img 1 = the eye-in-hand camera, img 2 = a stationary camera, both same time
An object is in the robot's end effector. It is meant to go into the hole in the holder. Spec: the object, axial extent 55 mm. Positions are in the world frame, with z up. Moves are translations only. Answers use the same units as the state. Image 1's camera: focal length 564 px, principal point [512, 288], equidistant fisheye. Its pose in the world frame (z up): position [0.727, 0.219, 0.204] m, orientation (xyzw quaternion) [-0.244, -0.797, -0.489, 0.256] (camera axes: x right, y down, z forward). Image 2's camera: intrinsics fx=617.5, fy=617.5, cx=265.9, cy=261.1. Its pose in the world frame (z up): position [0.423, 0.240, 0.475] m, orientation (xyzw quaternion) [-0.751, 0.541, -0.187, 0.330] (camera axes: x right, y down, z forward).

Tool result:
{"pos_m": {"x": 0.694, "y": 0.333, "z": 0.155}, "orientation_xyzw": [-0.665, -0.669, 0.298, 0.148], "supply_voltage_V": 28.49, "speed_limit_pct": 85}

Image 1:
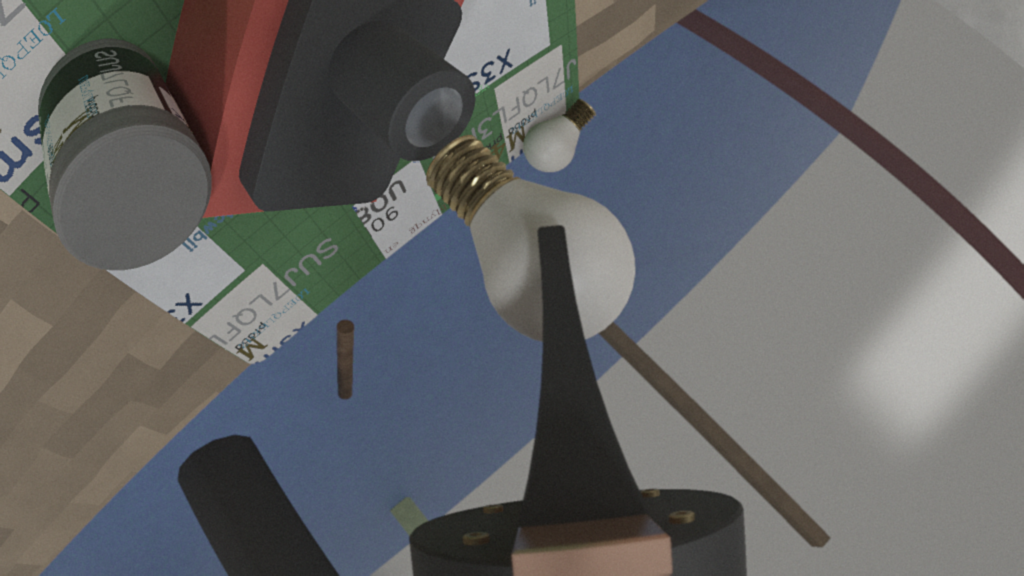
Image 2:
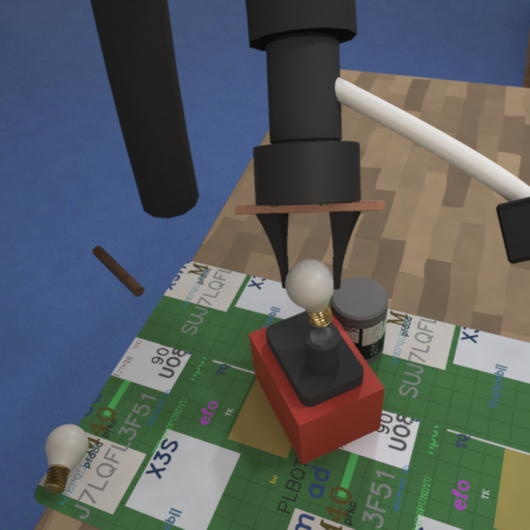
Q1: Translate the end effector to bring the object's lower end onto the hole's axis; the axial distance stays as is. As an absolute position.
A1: {"x": 0.689, "y": 0.331, "z": 0.155}
